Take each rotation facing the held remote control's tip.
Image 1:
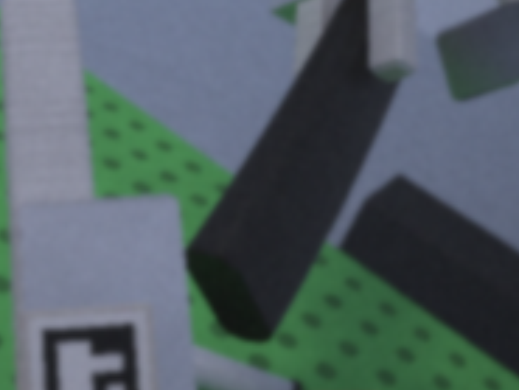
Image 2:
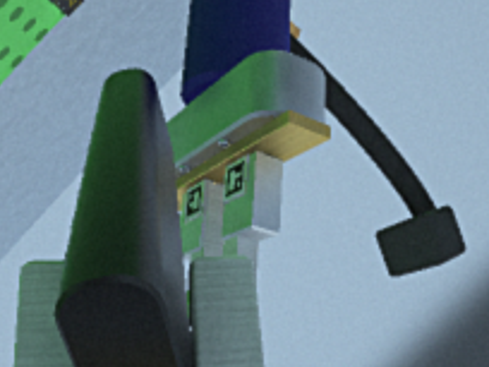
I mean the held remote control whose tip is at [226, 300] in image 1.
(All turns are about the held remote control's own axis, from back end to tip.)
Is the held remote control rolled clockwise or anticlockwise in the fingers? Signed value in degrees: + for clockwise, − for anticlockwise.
+13
